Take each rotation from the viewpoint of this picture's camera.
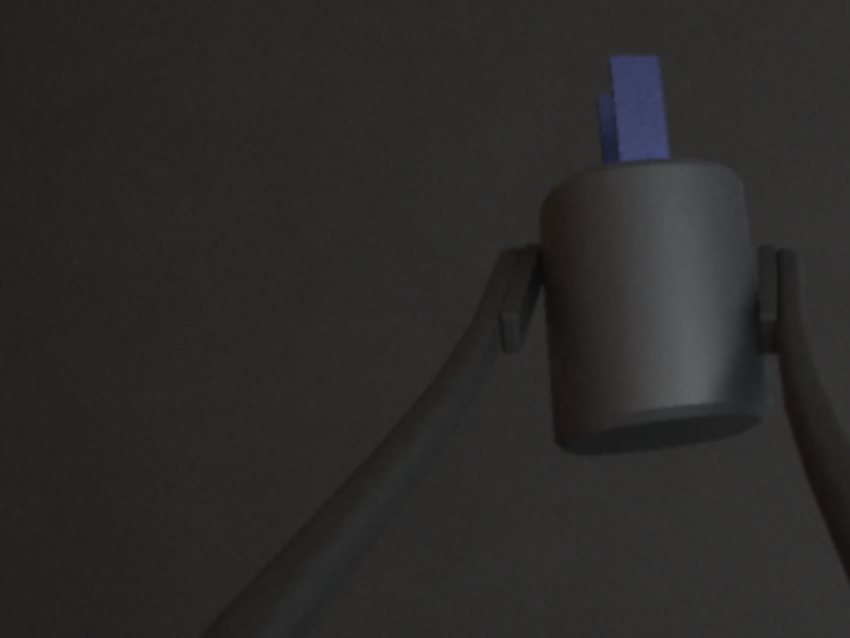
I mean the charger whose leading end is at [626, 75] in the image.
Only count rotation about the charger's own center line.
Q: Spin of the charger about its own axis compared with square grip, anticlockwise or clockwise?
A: Clockwise

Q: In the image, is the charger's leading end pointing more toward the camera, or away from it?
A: Away
